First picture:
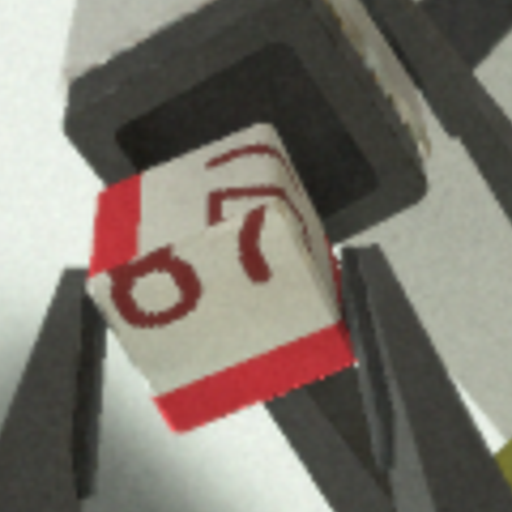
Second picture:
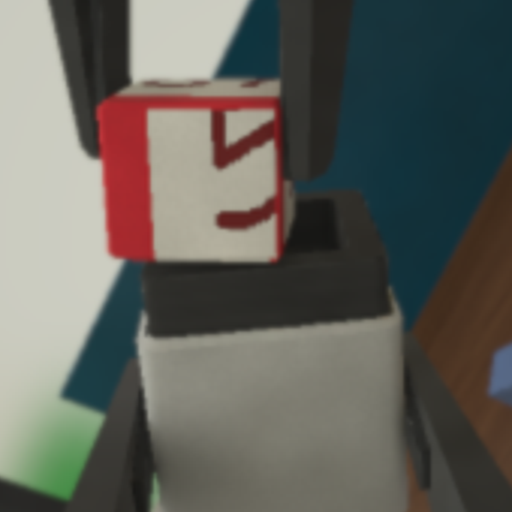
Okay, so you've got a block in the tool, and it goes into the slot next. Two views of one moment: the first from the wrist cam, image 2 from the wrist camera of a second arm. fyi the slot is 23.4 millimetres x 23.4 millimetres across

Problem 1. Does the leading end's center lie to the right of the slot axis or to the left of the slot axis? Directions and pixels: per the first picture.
Left
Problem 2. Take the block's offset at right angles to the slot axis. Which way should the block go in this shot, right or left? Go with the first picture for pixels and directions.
It should go right.
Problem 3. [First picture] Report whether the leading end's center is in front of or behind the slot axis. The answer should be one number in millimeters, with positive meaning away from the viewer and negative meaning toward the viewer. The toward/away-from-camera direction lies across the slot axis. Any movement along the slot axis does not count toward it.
8.7
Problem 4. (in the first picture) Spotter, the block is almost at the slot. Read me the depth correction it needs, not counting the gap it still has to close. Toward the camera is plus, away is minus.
+8.7 mm
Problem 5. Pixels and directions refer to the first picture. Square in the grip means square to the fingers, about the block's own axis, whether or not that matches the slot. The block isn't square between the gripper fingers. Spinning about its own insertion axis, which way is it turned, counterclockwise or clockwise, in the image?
counterclockwise
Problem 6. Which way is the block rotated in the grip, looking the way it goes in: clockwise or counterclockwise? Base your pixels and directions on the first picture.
counterclockwise
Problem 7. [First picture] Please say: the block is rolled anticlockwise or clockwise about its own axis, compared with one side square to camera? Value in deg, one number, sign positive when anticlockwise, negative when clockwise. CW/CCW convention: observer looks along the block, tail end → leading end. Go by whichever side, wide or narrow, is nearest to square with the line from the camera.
21
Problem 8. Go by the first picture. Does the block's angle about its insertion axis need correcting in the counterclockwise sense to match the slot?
Yes.
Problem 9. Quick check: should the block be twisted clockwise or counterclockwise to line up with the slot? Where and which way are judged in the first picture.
counterclockwise
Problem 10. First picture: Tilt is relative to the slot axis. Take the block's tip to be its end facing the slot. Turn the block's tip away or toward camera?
toward
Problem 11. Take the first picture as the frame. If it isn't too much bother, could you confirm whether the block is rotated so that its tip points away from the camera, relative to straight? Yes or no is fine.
Yes
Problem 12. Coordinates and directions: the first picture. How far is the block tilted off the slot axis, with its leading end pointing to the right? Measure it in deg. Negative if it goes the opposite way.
-2
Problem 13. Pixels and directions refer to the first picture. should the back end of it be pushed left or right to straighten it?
left
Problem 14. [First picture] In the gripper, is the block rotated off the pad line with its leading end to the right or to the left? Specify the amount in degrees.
0°
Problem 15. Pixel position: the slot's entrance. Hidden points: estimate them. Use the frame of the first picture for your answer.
(249, 160)
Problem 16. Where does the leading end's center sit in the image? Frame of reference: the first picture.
(220, 230)
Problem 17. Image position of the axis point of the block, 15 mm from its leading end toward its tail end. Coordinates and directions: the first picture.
(224, 299)
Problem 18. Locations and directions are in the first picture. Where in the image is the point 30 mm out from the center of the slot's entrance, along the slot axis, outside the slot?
(254, 320)
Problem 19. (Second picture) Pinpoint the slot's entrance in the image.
(261, 228)
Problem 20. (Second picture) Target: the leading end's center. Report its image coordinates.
(207, 237)
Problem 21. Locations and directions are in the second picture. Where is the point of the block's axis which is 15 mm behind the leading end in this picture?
(203, 129)
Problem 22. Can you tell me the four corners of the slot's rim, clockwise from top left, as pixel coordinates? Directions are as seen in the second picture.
(183, 210), (334, 197), (352, 248), (175, 264)
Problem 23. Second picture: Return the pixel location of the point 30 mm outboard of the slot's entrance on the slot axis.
(243, 15)
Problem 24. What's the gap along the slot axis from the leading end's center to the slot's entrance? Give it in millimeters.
1.3 mm
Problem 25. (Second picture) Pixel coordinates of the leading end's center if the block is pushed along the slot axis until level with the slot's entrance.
(208, 246)
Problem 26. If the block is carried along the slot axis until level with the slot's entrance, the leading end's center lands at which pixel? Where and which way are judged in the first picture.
(220, 223)
